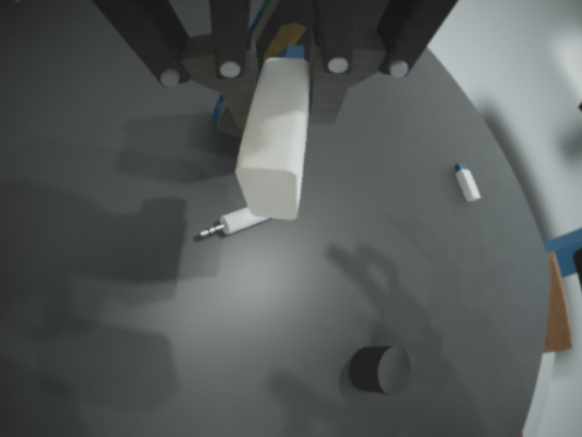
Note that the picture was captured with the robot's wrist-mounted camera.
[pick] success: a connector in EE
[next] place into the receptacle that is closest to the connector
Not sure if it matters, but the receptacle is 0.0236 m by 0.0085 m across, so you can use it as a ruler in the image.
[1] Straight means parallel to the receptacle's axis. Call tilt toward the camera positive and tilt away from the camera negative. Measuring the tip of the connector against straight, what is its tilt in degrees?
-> +2.7°
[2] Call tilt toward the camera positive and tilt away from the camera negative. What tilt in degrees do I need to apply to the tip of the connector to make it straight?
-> -2.7°
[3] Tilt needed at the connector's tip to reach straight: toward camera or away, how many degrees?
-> Away, 2.7°
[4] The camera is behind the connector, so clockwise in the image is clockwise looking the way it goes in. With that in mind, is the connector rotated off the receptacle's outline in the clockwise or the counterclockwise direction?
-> It's rotated off in the counterclockwise direction.
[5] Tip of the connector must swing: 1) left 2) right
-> 1
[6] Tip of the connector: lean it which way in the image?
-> Left
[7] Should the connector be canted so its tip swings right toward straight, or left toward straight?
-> Left
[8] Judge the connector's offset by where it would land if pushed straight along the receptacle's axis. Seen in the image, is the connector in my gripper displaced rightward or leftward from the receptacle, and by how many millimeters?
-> Rightward, 4 mm
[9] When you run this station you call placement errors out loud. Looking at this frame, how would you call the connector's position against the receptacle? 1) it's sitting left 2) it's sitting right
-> 2
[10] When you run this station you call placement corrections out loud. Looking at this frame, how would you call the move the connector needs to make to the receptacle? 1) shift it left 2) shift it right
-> 1
